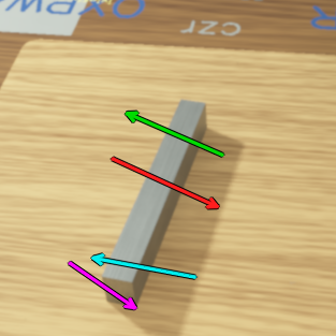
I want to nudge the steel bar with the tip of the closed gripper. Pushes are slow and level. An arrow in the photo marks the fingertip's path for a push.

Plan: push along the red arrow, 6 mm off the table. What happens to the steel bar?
It slides, and turns clockwise by about 40° (seen from above).

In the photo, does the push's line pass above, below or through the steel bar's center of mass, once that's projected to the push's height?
Above it

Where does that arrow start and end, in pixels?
From (112, 158) to (217, 206)
